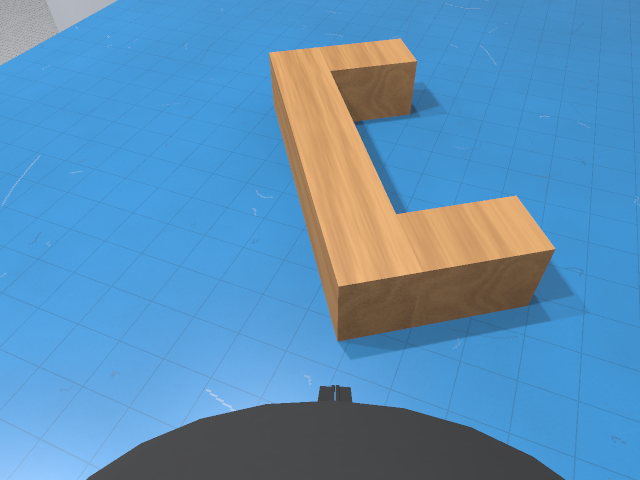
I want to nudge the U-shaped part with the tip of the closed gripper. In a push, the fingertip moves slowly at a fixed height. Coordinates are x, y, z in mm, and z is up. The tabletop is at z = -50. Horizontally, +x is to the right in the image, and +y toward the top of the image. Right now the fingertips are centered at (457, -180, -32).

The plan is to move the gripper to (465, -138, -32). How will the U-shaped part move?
It slides along with almost no turn.
